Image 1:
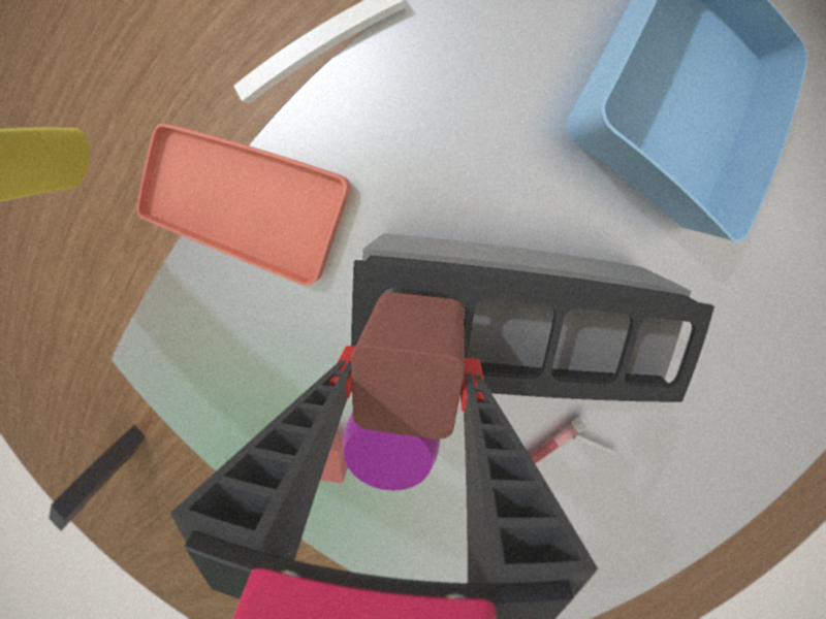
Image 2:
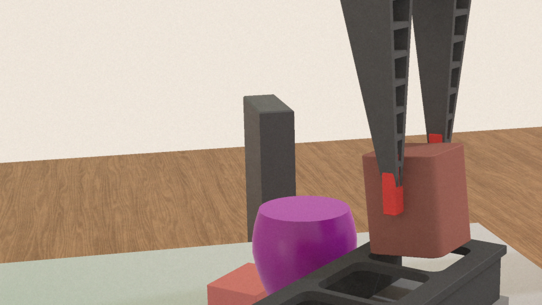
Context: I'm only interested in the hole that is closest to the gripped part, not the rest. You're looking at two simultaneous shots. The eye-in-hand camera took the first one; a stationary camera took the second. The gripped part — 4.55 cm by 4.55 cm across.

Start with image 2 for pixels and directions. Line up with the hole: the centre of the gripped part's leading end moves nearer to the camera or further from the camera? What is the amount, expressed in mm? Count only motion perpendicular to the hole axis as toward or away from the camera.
1 mm nearer
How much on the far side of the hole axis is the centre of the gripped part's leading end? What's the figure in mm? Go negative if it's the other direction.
1
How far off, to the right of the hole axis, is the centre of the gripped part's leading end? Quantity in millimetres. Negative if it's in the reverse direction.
1
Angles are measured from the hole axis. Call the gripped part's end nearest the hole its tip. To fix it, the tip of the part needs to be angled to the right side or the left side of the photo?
It needs to be angled to the left side.
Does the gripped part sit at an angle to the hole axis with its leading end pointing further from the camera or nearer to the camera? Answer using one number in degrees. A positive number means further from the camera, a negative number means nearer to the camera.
-4
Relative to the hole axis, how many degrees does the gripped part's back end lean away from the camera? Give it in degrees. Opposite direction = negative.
4
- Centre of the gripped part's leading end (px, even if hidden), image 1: (418, 333)
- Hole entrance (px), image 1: (420, 331)
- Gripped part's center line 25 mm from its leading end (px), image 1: (413, 358)
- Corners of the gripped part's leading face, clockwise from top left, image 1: (379, 291), (464, 301), (453, 371), (376, 362)
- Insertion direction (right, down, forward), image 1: [0.08, -0.31, 0.95]
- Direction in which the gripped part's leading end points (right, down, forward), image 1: [0.11, -0.42, 0.90]
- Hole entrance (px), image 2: (419, 253)
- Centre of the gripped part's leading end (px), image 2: (421, 246)
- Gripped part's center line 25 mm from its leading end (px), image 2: (417, 203)
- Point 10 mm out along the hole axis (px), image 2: (419, 236)
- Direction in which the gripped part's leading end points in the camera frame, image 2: [0.10, 0.98, 0.14]
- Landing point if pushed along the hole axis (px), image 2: (420, 252)
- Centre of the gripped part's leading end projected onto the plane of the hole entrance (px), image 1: (418, 330)
